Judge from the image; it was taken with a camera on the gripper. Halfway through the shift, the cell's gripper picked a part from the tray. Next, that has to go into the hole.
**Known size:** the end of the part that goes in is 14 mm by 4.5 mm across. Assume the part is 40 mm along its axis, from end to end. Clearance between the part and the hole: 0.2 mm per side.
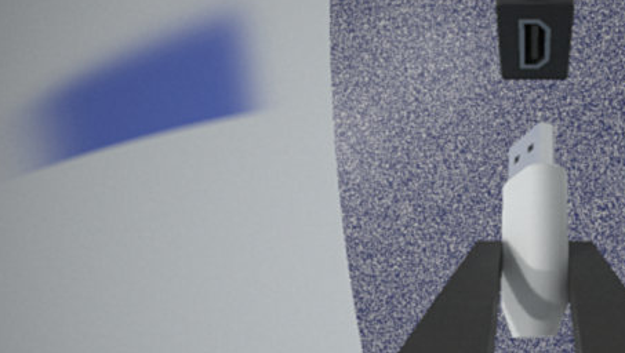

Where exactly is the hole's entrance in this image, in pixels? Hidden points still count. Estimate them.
(534, 44)

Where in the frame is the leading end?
(533, 137)

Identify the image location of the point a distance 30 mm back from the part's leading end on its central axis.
(533, 283)

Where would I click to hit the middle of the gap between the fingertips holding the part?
(534, 250)

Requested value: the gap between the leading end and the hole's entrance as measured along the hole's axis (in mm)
26.5 mm

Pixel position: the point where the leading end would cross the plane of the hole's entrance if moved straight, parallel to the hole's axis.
(534, 44)

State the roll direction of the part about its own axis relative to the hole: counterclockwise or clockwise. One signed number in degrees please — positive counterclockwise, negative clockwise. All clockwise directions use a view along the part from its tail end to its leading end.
-27

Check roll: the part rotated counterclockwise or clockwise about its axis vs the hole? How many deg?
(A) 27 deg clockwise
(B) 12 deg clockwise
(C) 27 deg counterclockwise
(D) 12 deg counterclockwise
A

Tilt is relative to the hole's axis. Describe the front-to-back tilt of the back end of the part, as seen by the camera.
Leaning away from the camera

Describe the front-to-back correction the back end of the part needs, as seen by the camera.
Leaning toward the camera

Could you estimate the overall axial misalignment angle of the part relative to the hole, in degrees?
8 deg
